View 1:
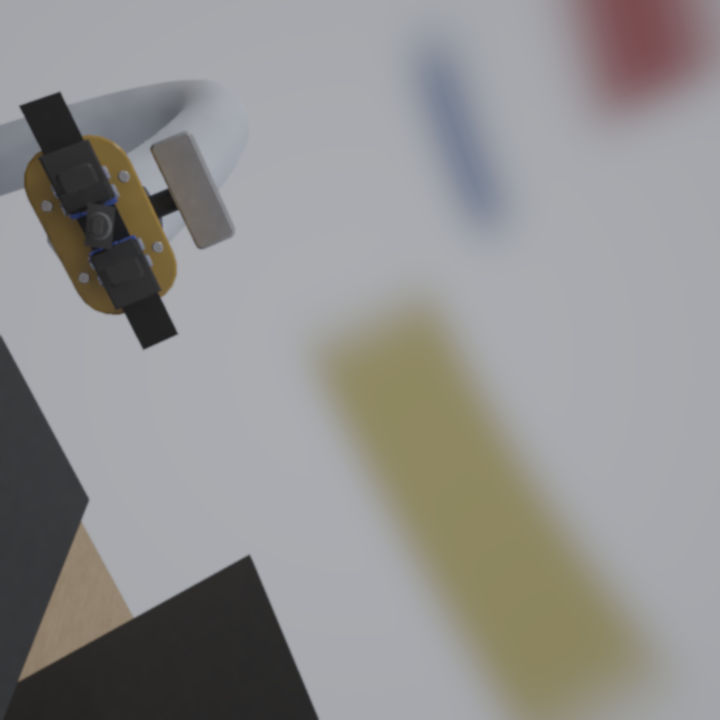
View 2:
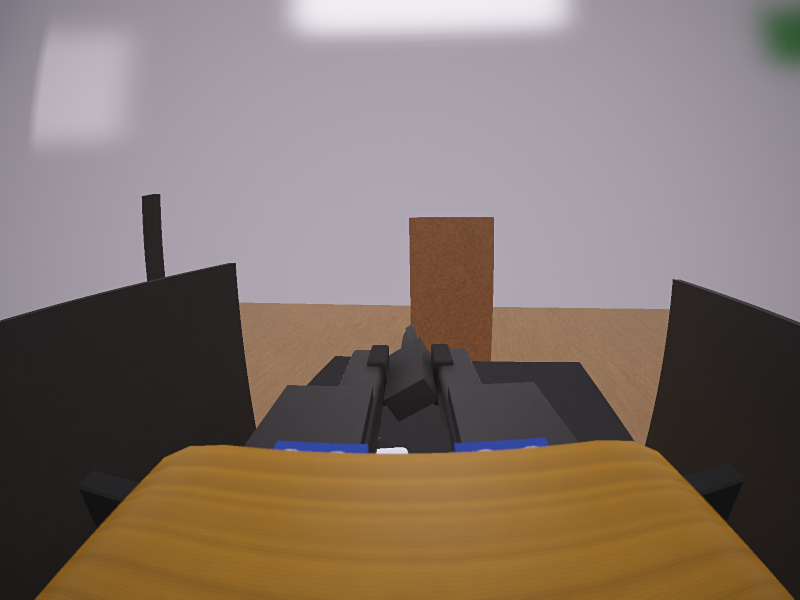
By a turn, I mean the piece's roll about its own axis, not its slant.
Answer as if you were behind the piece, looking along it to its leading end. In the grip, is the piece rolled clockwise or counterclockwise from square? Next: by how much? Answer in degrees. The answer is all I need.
counterclockwise, 31°
